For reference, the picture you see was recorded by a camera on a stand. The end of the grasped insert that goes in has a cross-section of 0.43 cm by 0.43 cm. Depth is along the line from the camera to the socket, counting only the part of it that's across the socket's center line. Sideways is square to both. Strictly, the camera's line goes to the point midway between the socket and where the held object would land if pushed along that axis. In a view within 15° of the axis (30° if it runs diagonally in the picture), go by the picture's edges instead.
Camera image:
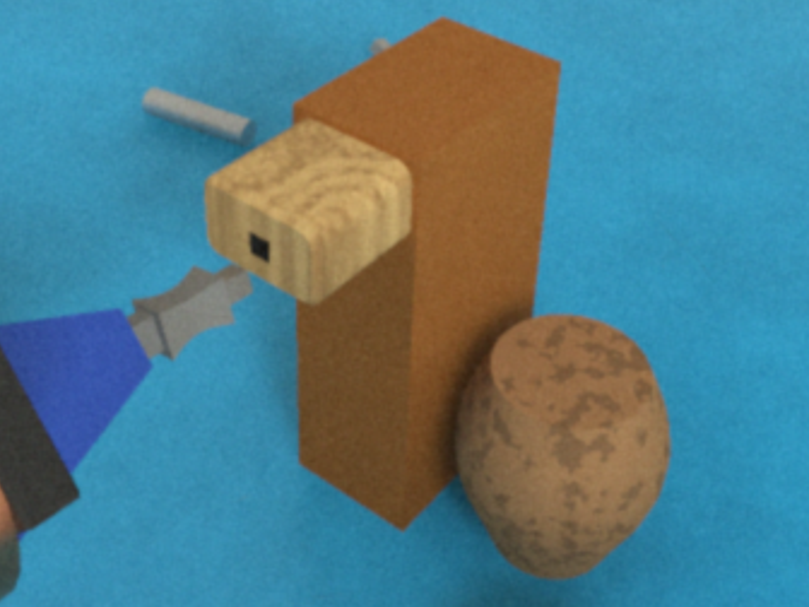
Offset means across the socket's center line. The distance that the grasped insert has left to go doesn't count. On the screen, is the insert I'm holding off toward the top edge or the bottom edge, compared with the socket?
bottom
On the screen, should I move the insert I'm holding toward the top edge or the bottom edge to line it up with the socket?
top
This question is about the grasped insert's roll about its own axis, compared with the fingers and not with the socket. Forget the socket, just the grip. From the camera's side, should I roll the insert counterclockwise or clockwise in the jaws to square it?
counterclockwise
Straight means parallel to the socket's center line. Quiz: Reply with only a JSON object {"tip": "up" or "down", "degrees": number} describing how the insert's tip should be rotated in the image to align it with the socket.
{"tip": "up", "degrees": 5}
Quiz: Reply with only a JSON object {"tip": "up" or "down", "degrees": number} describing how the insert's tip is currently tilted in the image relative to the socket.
{"tip": "down", "degrees": 5}
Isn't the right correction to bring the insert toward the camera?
Yes
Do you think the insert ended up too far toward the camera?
No
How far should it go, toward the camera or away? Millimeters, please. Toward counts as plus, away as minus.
+5.4 mm
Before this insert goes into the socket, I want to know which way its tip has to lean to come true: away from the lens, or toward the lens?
Away from the lens
